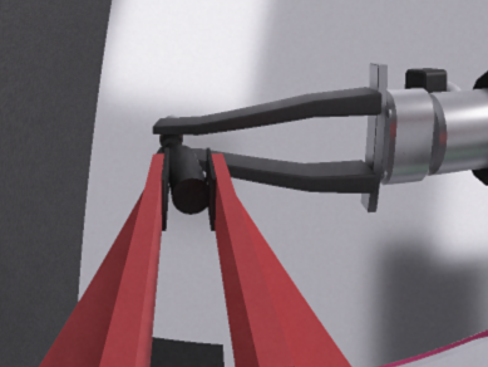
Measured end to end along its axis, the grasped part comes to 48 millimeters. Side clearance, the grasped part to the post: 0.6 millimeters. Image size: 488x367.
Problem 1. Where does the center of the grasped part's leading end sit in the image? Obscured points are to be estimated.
(180,159)
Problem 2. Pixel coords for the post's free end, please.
(169,153)
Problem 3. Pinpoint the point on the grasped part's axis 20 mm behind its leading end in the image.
(184,172)
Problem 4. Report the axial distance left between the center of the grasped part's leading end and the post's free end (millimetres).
10.4
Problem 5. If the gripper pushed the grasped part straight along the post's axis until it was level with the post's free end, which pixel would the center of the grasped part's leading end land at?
(180,153)
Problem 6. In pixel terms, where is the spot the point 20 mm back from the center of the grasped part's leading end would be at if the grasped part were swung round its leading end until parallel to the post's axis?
(180,172)
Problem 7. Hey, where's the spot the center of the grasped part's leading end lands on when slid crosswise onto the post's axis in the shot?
(168,159)
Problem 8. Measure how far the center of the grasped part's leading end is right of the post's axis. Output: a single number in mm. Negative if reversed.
5.6
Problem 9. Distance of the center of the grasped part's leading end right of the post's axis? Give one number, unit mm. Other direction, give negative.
5.6
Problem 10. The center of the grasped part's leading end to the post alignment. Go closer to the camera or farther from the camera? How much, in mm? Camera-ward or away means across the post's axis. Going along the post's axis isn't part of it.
0.4 mm farther
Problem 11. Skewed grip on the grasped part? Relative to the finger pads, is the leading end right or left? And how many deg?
5.0° left
